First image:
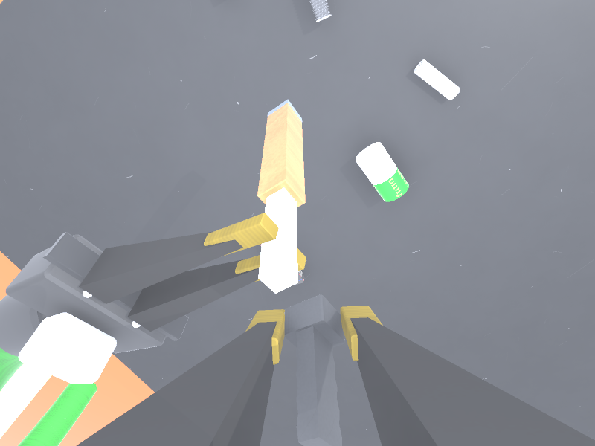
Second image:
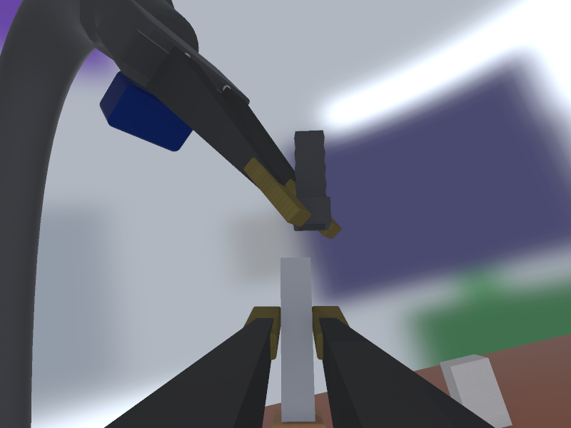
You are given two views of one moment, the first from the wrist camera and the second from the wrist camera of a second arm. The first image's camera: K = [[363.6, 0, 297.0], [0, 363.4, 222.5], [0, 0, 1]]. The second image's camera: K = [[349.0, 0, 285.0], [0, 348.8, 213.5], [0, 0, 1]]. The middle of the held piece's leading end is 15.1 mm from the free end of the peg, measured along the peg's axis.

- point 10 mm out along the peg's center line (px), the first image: [277, 301]
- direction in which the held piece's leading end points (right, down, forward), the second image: [0.01, 0.97, -0.26]
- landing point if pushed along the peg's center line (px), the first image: [311, 280]
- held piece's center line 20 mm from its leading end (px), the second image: [310, 182]
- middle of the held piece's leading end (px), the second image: [311, 227]

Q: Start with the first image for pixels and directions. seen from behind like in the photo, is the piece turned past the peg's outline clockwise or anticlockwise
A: clockwise

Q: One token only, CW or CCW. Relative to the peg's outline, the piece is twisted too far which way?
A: CW
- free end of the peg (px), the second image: [295, 259]

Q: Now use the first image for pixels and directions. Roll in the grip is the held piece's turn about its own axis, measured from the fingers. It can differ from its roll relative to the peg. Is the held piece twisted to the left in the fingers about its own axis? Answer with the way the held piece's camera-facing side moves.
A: yes
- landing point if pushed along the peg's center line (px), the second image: [313, 262]

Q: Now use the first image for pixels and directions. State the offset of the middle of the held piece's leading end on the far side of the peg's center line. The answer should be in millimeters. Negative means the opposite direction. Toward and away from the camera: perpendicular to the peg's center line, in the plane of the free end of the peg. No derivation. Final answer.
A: 0

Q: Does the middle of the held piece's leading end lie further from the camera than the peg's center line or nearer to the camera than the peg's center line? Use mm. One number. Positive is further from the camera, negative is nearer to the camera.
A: 0
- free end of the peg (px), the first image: [278, 280]
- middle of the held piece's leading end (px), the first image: [313, 312]
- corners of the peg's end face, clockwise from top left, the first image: [258, 278], [281, 266], [297, 282], [275, 293]
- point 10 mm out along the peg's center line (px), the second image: [294, 233]
